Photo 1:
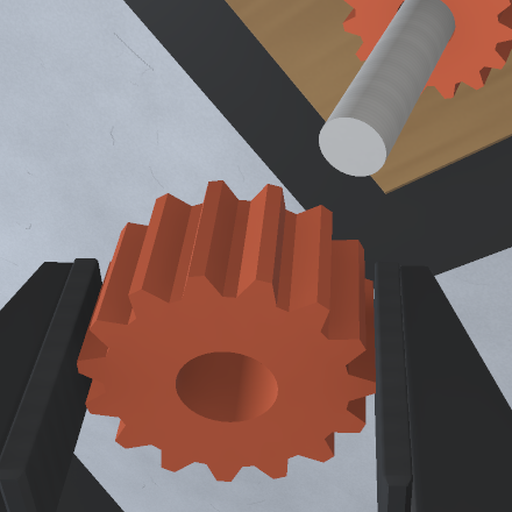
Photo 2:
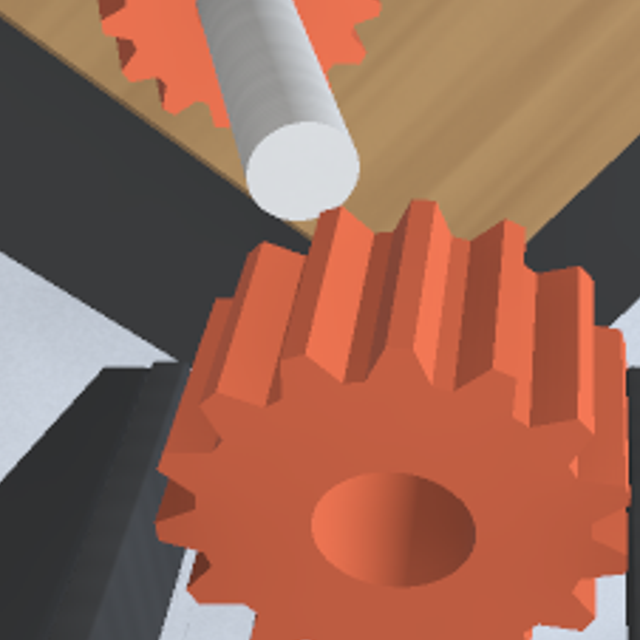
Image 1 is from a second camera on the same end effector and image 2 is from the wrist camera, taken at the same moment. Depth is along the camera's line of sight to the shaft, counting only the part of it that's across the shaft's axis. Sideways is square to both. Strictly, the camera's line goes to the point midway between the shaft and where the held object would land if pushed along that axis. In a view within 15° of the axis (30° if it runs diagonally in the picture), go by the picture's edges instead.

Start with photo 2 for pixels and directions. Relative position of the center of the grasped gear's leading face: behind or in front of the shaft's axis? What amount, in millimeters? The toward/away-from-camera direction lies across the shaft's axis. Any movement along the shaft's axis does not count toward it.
Behind, 0.9 mm

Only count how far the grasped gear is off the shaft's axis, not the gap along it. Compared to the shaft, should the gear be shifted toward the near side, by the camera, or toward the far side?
Toward the near side, 0.9 mm.

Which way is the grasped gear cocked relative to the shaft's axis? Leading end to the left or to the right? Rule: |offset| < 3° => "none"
Right
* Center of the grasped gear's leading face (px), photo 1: (241,286)
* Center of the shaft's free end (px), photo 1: (352,147)
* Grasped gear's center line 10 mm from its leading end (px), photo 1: (230,360)
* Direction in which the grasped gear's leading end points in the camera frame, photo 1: [0.02, -0.55, 0.83]
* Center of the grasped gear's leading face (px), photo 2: (417,373)
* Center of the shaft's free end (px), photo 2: (303,172)
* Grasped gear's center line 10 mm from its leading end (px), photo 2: (400,488)
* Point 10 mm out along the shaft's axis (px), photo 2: (327,239)
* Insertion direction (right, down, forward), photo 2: [-0.31, -0.49, 0.82]
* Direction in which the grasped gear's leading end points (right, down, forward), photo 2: [0.02, -0.55, 0.83]
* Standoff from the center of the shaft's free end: 26.6 mm
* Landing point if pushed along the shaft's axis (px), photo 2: (337,170)
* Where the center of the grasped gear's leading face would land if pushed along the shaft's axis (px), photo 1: (331,141)
